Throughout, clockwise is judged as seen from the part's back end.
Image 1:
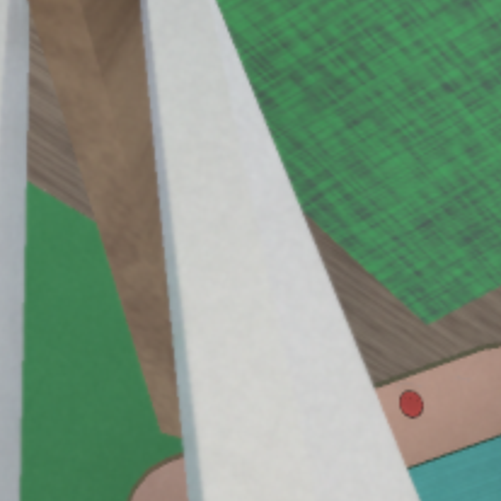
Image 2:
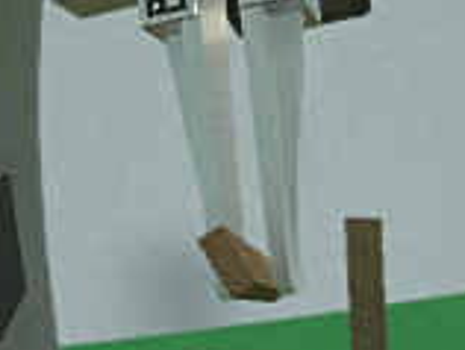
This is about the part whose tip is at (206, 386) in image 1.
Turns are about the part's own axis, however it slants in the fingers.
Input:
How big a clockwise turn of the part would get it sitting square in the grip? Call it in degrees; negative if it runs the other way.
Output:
-26.7

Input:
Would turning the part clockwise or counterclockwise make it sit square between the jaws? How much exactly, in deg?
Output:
counterclockwise, 26.7°
